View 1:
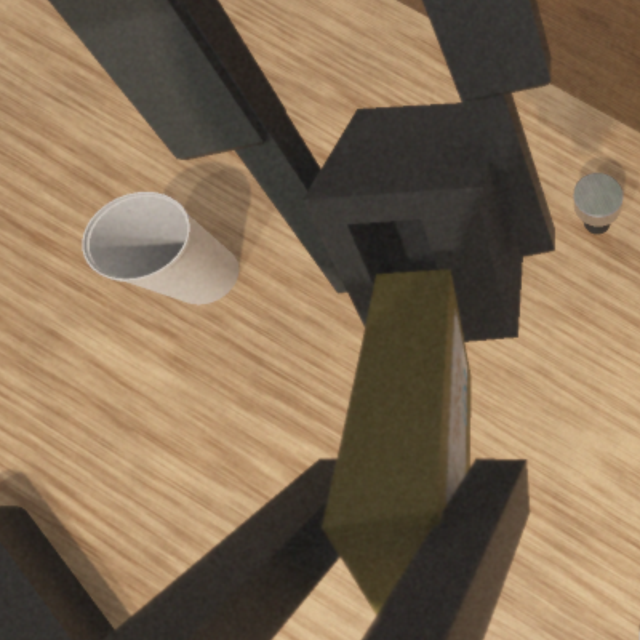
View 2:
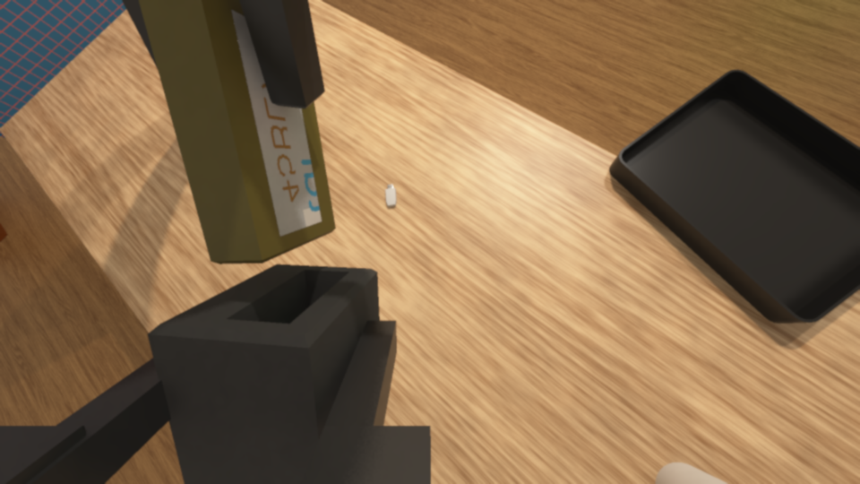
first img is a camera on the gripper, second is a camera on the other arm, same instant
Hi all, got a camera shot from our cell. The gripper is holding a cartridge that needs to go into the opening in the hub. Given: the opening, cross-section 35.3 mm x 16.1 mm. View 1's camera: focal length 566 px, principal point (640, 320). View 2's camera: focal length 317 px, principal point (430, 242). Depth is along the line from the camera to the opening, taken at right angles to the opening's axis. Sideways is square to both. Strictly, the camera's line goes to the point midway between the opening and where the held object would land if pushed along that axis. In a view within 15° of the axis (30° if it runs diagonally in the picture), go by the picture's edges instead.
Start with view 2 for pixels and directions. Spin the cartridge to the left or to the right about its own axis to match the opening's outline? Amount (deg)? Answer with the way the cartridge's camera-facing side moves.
4.8° right
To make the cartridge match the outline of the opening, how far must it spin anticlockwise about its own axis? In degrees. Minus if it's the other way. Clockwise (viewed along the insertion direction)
4.8
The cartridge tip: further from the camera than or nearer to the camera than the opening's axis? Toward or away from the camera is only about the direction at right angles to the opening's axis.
Further
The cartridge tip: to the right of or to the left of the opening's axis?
Left
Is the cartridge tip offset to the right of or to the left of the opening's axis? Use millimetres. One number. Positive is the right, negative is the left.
-2.5
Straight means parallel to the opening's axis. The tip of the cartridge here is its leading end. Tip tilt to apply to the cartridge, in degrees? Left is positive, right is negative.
+4.8°
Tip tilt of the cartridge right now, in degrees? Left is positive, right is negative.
-4.8°
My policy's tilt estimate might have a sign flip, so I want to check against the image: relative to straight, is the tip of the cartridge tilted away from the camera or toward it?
The tip is tilted toward the camera.
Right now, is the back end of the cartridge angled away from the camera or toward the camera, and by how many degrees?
Away from the camera, 2.4 degrees
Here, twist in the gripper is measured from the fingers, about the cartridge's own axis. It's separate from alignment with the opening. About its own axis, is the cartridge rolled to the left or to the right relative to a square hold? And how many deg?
4.7° left
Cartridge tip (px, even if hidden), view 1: (428, 326)
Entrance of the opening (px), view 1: (407, 282)
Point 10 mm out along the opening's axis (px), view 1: (399, 310)
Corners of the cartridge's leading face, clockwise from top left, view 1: (384, 275), (445, 270), (466, 370), (413, 375)
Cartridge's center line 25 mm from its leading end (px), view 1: (421, 409)
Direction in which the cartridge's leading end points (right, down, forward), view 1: [-0.21, -0.66, 0.72]
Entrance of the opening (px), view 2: (298, 291)
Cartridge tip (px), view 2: (283, 246)
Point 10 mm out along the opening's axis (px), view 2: (294, 257)
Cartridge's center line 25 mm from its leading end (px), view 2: (264, 157)
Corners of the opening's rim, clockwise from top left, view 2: (225, 319), (304, 269), (349, 271), (289, 323)
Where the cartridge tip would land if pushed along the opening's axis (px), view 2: (288, 284)
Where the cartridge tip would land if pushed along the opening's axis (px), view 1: (436, 294)
